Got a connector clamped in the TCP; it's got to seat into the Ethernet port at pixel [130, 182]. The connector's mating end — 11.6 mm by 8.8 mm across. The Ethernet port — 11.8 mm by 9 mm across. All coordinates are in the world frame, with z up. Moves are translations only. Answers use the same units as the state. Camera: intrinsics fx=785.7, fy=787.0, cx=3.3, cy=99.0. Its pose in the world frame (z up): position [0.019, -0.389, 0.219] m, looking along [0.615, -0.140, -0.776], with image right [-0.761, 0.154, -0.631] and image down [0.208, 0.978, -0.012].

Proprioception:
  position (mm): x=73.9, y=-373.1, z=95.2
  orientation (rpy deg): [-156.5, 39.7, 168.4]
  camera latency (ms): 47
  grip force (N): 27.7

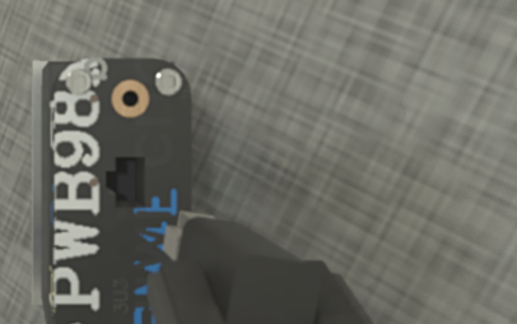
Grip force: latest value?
27.7 N

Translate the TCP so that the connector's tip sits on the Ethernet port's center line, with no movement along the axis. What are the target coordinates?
x=79.0, y=-384.4, z=101.0
